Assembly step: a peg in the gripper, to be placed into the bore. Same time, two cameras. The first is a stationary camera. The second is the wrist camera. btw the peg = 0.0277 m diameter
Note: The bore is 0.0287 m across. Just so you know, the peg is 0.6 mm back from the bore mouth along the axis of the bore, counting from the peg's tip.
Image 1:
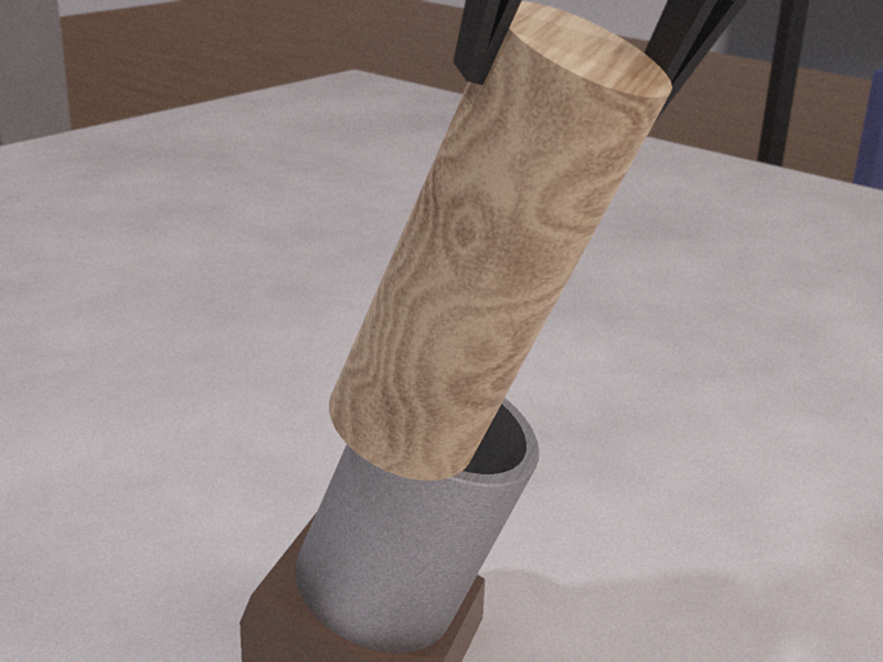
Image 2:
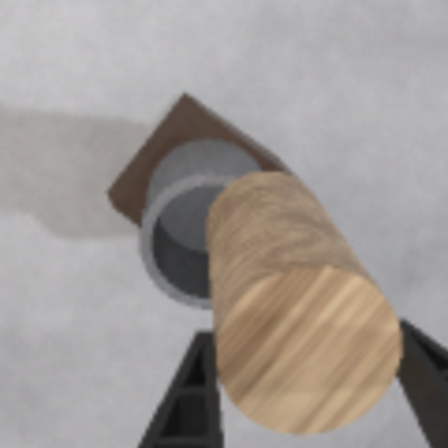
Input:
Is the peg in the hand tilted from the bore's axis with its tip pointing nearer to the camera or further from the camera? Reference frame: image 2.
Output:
Further
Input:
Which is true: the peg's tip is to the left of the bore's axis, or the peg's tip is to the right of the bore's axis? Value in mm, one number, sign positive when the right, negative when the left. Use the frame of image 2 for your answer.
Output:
13
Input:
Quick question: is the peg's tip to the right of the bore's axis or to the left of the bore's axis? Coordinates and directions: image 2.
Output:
Right
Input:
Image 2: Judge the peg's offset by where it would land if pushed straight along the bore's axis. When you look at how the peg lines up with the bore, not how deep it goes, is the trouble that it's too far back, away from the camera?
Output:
No
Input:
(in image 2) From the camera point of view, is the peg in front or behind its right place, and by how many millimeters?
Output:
In front, 1 mm
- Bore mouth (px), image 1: [456, 421]
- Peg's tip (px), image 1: [401, 425]
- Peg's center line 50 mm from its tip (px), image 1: [514, 194]
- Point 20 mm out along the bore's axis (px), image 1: [497, 337]
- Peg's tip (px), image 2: [266, 228]
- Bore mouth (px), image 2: [212, 243]
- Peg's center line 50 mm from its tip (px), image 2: [290, 297]
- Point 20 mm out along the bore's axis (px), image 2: [214, 270]
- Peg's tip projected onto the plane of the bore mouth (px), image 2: [265, 227]
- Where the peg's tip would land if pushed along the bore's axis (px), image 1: [400, 427]
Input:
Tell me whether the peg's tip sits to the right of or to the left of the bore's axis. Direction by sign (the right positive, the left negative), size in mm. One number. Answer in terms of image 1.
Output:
-9
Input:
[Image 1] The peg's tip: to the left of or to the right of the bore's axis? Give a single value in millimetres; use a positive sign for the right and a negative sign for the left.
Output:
-9
